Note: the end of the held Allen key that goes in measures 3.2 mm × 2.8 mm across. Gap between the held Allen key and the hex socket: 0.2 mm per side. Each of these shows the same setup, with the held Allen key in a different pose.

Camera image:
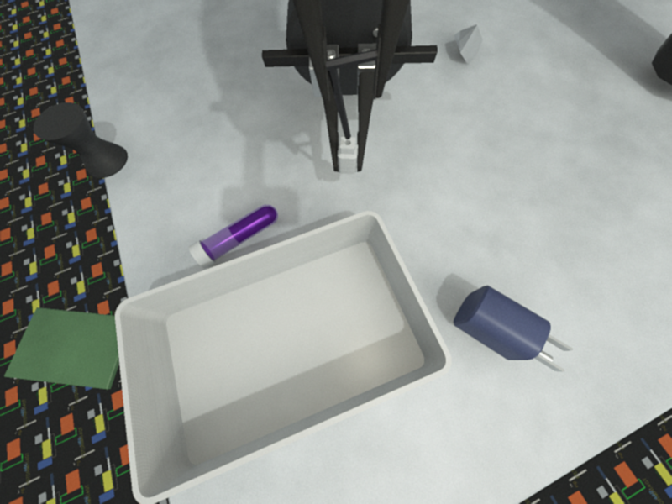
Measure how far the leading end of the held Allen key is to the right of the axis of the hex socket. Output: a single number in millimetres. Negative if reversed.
0
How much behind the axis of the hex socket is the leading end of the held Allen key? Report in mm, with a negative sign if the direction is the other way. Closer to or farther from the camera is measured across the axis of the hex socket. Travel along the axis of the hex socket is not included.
-5
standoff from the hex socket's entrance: 11 mm

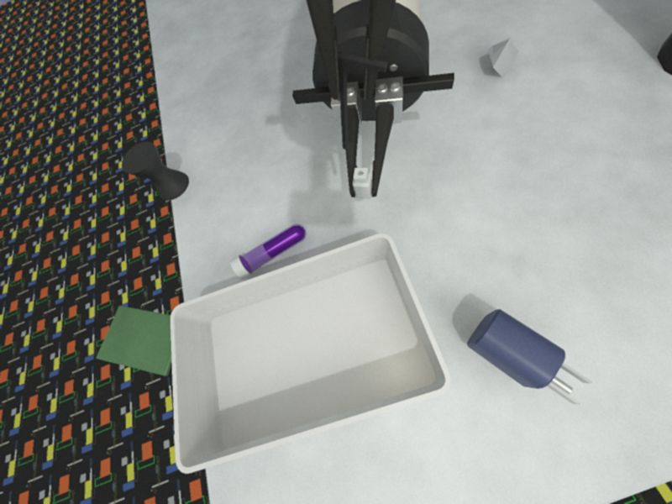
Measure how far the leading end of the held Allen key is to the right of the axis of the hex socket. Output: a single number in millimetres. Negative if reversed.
-5
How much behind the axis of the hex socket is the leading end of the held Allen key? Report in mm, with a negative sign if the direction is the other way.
-3
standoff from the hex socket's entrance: 30 mm

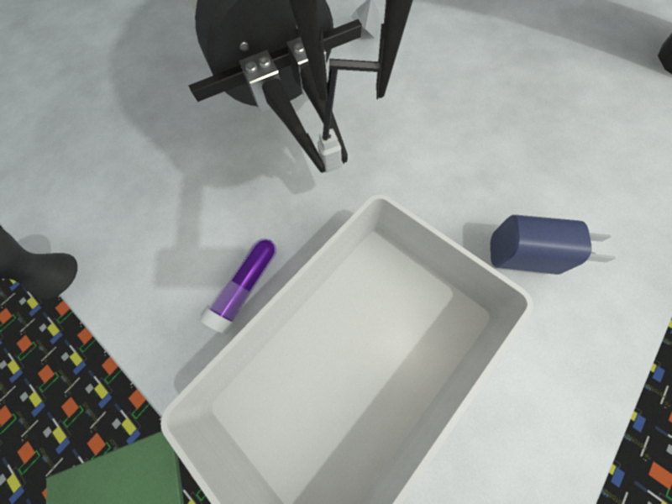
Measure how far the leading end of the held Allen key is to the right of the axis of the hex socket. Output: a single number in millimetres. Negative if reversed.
-1
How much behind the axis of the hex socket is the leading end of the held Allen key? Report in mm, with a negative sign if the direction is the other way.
-1
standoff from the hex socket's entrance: 0 mm

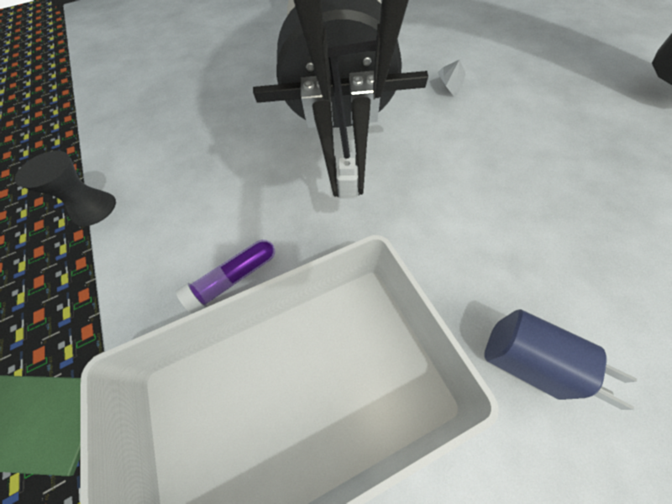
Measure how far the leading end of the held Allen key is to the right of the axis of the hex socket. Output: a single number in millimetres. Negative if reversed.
0
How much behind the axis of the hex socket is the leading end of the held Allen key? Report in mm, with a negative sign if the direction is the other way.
-1
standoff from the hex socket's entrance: 5 mm

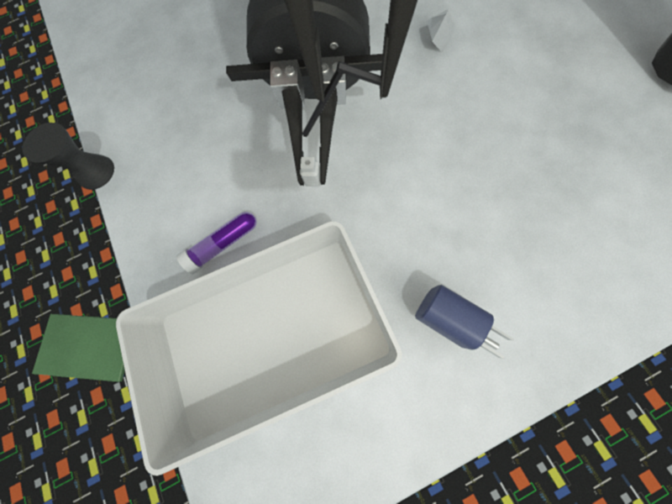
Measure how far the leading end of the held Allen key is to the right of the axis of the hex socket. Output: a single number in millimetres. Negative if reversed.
3
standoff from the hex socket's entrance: 26 mm

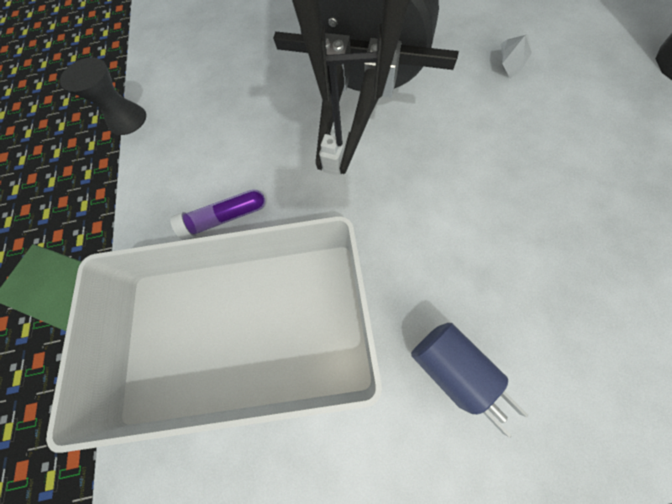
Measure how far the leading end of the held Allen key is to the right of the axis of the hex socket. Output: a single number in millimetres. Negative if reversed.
5
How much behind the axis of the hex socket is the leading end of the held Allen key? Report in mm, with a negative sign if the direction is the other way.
-4
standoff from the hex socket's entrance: 2 mm

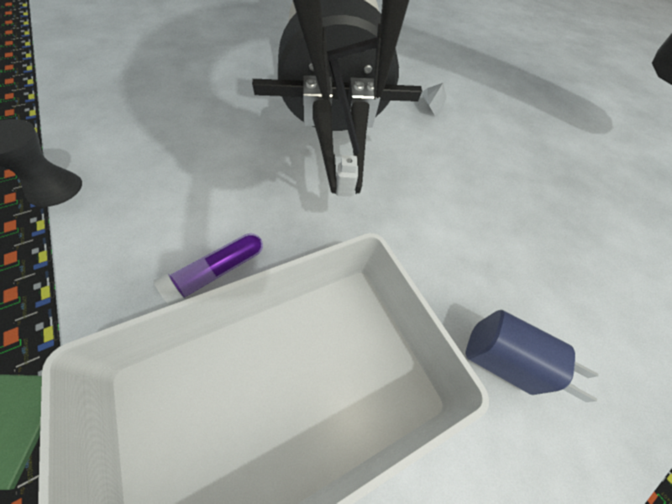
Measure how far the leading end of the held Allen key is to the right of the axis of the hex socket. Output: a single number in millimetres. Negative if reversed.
3
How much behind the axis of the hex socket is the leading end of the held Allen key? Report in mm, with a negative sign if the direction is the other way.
-2
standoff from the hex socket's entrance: 8 mm

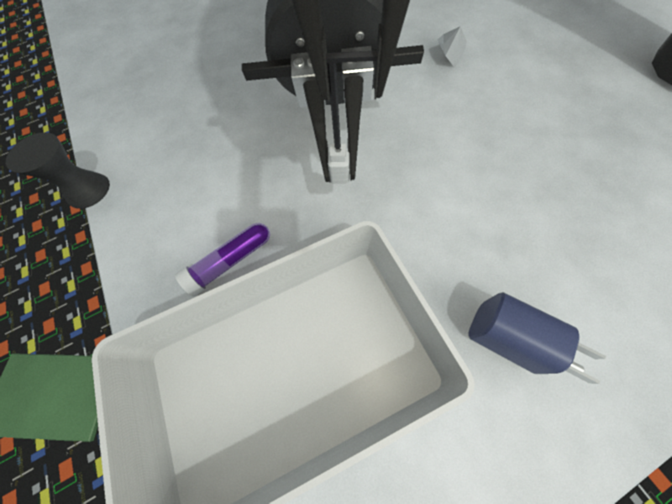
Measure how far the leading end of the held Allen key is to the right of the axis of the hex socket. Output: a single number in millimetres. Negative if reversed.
0
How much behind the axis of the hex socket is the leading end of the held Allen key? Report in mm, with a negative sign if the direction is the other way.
0
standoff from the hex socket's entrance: 2 mm
